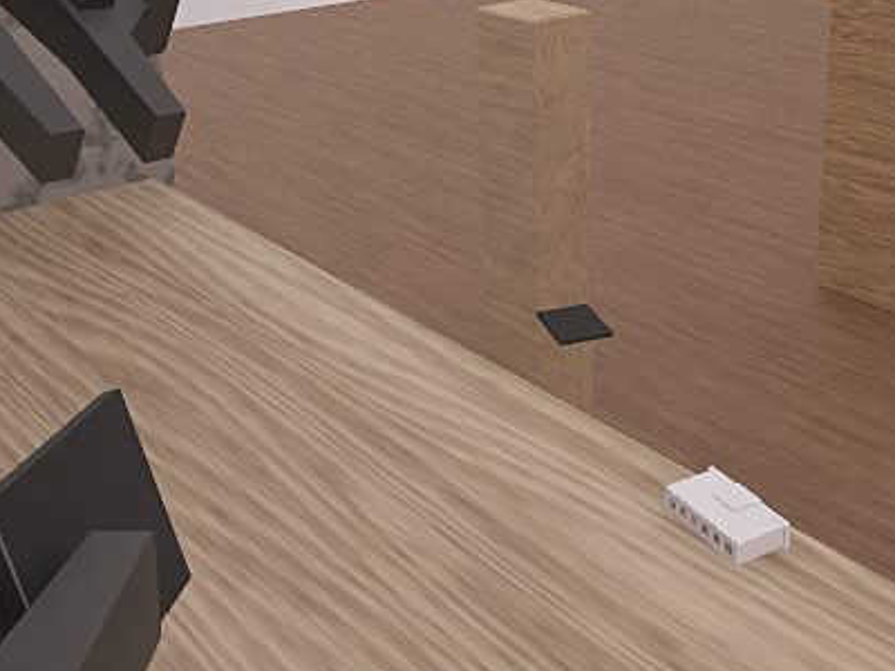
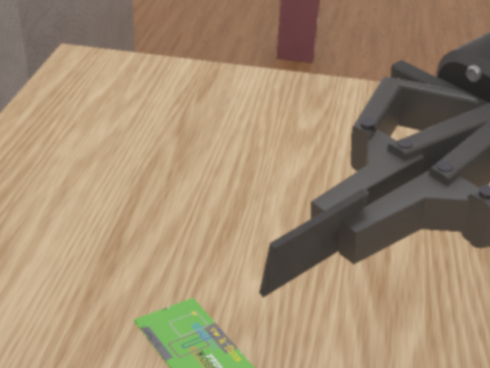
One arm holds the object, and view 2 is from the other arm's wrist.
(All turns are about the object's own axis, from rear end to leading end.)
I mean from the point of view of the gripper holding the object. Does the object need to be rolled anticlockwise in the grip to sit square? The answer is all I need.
no
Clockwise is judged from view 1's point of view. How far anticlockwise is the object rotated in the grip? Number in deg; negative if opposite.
17
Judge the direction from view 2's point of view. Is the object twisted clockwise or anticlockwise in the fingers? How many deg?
clockwise, 17°
